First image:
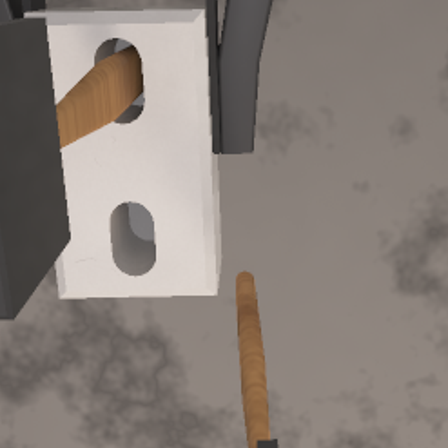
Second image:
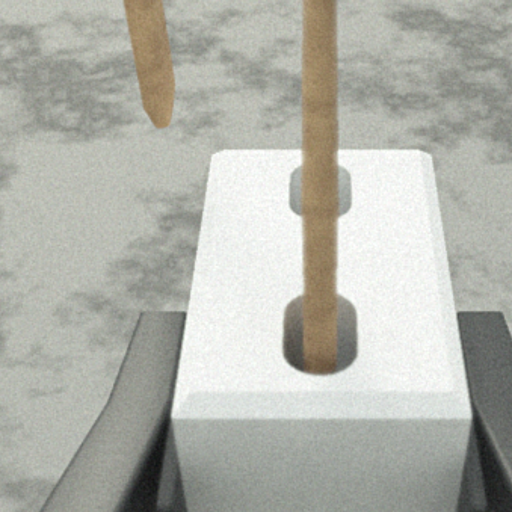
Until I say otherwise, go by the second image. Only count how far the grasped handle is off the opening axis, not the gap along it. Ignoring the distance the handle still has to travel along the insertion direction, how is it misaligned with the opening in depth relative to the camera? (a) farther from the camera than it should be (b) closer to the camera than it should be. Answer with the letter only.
a
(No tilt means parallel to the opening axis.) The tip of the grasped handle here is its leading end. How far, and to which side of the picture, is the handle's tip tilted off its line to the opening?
2° to the right
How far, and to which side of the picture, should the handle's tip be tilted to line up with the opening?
2° to the left
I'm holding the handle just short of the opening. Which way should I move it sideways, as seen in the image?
Right.
